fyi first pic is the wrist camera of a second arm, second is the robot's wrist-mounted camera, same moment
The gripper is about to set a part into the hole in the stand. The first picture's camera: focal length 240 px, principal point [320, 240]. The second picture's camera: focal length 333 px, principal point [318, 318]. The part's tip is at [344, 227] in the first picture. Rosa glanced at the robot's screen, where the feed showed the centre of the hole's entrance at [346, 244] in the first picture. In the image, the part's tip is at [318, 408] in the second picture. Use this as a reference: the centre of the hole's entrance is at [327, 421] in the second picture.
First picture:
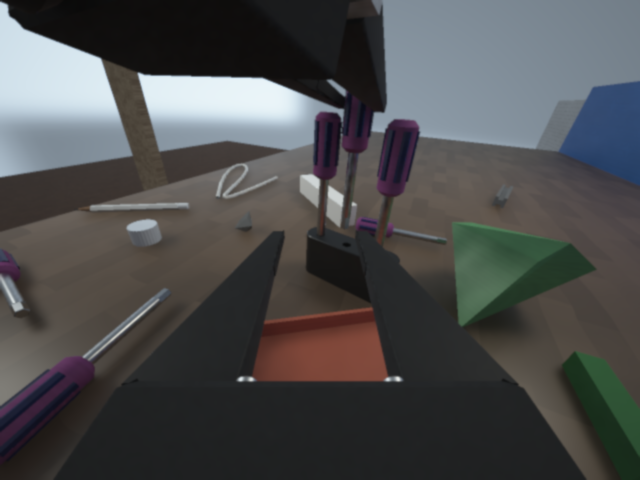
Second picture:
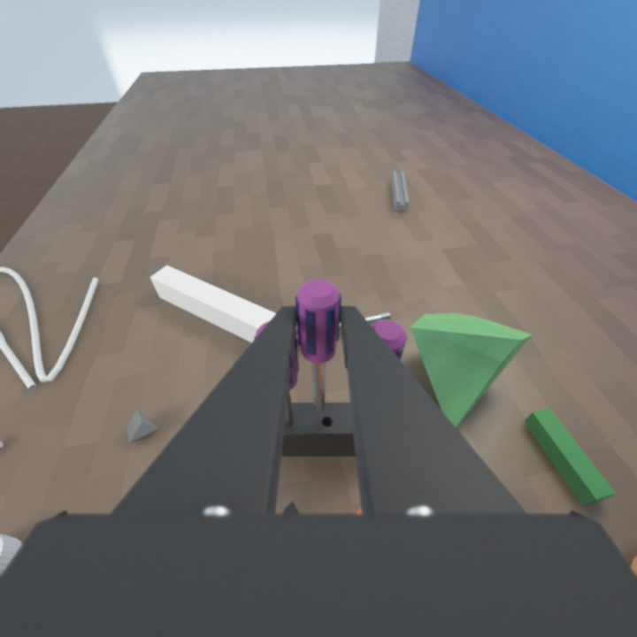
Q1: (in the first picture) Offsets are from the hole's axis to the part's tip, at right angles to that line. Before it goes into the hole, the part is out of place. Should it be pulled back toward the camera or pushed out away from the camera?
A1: Pulled back

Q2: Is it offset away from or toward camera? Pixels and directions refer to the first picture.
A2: Away

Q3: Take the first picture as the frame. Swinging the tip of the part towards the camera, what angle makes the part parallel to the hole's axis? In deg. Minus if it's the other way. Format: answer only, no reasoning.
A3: -1

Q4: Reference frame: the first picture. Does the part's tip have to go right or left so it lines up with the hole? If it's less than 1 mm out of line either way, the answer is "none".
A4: Right

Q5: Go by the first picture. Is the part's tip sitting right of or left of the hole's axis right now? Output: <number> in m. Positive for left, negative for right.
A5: +0.003
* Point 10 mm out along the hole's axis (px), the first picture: [348, 233]
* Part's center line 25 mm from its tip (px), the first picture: [348, 197]
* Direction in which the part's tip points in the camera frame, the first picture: [-0.06, 0.86, 0.50]
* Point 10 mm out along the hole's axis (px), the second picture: [327, 414]
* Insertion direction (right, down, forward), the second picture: [0.00, 0.67, 0.74]
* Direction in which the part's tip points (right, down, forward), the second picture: [0.00, 0.68, 0.73]
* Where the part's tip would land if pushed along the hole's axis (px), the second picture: [318, 417]
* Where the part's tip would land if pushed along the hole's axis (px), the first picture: [342, 241]

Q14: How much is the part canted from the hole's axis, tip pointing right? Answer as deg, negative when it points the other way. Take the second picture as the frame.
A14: 0
